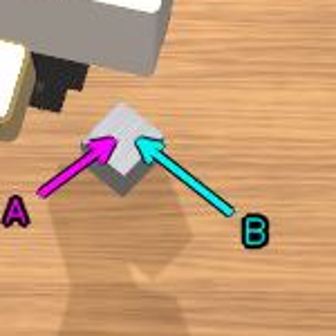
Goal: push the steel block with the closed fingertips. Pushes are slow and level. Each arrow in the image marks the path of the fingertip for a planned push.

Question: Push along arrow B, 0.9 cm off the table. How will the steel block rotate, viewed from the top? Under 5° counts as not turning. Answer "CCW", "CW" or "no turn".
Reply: CCW

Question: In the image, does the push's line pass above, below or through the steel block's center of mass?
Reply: Above it
